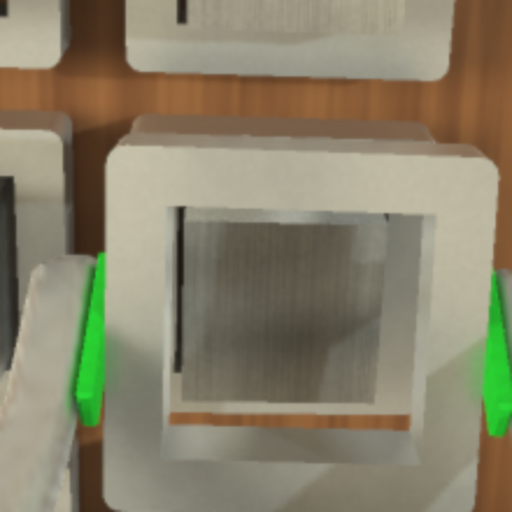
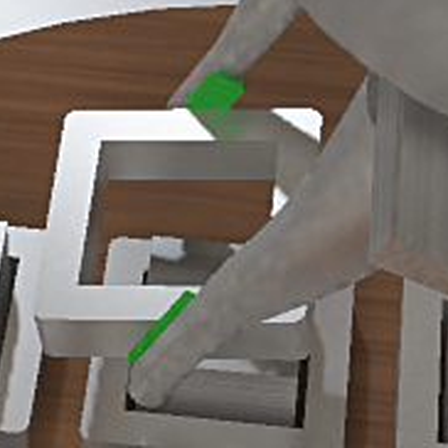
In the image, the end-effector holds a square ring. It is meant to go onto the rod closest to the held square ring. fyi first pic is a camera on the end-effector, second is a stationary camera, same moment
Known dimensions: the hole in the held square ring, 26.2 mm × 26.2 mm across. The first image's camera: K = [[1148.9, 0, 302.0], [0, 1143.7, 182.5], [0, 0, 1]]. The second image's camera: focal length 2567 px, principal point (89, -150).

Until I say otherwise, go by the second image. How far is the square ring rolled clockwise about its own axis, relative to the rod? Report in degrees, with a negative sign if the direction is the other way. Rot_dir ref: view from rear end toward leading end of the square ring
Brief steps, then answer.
Across its leading end, its midline runs from (59, 249) to (319, 251)
Matched to the rod, that would run from (59, 249) to (319, 251)
So it's rolled about 0°
So: 0
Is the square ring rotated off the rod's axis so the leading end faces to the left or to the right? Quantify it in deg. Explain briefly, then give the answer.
Leading end at (187, 250)
10 mm back along its center line: (179, 206)
If it were straight, that would be at (189, 205)
The difference has a component of 10.2 px to the left
At about 7.09 px/mm, that's 10.2 / 7.09 = 1.4 mm
Its rear end leans asin(1.4 / 10) = 8° that way, so its leading end points to the right
So: right, 8 degrees
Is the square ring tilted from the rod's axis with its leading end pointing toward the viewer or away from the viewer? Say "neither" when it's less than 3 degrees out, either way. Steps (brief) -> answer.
If it were straight, the square ring would be seen about 40° from end-on
It's seen about 39° from end-on
Its rear end leans 40 - 39 = 1° toward the viewer, so its leading end points away from the viewer
So: neither
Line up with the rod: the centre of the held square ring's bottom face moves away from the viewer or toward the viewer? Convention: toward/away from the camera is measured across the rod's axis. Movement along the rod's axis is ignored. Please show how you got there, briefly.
The second image: leading end at (187, 250), rod at (223, 305)
The first image: leading end at (294, 312), rod at (282, 315)
Let g be the gap along the axis, d the offset away from the second image's camera, and s the offset to the right in the second image
s ≈ -5.5 mm
In the second image it looks 7.4 mm out along the axis: 0.62 g + 0.78 d + 0.01 s = 7.4
In the first image it looks 1.3 mm across the axis (right is positive): 1.0 d - 0.07 s = 1.3
Solving: g = 10.9 mm, d = 0.9 mm
So: toward
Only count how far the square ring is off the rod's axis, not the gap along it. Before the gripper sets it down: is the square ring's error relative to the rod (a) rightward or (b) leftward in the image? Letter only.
b
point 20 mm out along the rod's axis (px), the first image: (290, 401)
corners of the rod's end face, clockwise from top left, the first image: (184, 220), (388, 225), (374, 403), (181, 401)
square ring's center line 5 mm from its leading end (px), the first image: (295, 326)
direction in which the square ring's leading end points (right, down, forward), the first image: [-0.03, -0.19, 0.98]
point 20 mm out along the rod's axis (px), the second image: (228, 216)
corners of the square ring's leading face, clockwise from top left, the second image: (75, 149), (327, 149), (310, 361), (40, 357)
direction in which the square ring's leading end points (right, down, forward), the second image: [0.15, 0.73, 0.67]
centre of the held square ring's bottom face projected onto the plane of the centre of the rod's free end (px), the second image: (186, 298)
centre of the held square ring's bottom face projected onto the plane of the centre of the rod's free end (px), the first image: (289, 272)
